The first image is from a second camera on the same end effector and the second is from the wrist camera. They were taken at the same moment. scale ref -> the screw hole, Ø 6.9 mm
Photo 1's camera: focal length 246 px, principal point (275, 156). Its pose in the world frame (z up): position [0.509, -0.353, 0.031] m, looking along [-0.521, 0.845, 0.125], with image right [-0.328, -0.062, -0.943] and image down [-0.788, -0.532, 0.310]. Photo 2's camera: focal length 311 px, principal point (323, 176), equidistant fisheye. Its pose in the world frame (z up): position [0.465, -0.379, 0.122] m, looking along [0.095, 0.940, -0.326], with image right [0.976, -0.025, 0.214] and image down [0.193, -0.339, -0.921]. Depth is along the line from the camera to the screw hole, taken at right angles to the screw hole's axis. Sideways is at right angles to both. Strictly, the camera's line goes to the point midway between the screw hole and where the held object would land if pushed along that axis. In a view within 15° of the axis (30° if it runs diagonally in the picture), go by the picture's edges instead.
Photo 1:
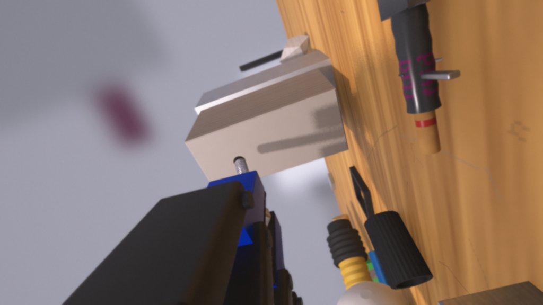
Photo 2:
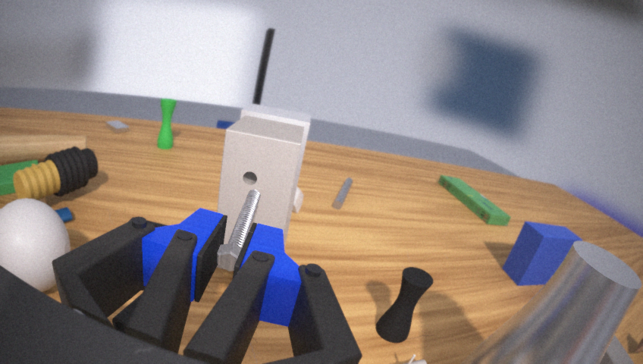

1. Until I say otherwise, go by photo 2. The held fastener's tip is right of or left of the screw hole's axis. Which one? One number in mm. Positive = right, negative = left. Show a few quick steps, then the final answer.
Tip at (254, 194), screw hole at (249, 178)
Gap along the axis ≈ 10.1 mm
Pushed straight in, it lands at (258, 186)
Its miss has a component of 11.1 px right
Scale that way ≈ 2.09 px/mm
Offset = 11.1 / 2.09 = 5.3 mm
=> +5.3

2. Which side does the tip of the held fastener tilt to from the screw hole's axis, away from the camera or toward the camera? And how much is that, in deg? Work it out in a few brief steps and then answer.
If it were straight, the held fastener would be seen about 26° from end-on
It's seen about 37° from end-on
Its tail end leans 37 - 26 = 11° away from the camera, so its tip points toward the camera
=> Toward, 11 degrees

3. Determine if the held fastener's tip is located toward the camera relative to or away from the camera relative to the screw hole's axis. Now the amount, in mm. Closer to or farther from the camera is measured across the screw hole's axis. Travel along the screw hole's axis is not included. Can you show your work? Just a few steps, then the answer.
Photo 2: tip at (254, 194), screw hole at (249, 178)
Photo 1: tip at (240, 163), screw hole at (239, 161)
Let g be the gap along the axis, d the offset away from photo 2's camera, and s the offset to the right in photo 2
s ≈ 5.3 mm
In photo 2 it looks 5.2 mm out along the axis: 0.4 g + 0.92 d - 0.04 s = 5.2
In photo 1 it looks 1.0 mm out along the axis: 0.55 g - 0.17 d - 0.82 s = 1.0
Solving: g = 10.2 mm, d = 1.5 mm
=> Away, 1.5 mm

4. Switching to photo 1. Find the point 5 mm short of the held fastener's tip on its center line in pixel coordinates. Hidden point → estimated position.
(241, 168)

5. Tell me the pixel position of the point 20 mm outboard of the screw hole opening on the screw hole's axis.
(237, 184)

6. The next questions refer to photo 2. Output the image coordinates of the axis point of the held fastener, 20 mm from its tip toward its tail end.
(243, 222)

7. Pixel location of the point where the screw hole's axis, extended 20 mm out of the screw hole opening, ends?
(240, 195)

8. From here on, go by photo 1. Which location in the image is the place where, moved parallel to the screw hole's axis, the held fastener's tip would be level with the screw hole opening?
(241, 152)
